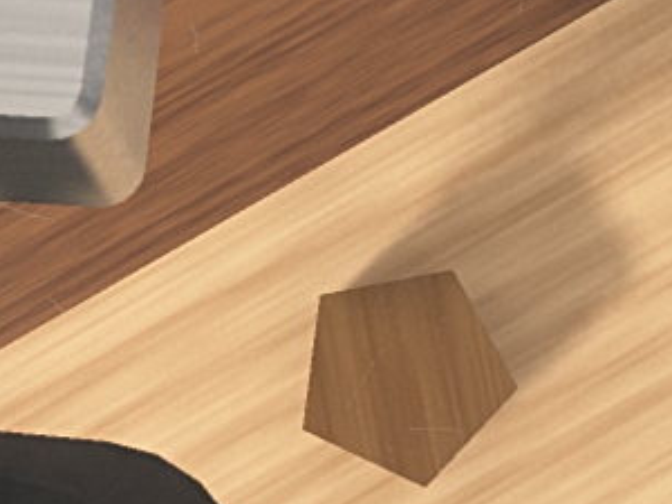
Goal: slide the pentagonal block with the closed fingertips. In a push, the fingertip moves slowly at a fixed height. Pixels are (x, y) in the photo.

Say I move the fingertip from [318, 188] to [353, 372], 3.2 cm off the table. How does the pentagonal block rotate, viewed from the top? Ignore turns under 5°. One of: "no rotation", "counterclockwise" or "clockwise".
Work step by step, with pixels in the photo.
In the photo, it goes mostly down.
The center of mass is at [405, 372].
The push's line passes left of the center of mass.
Pushing down, left of the center of mass, turns it counterclockwise.
Answer: counterclockwise
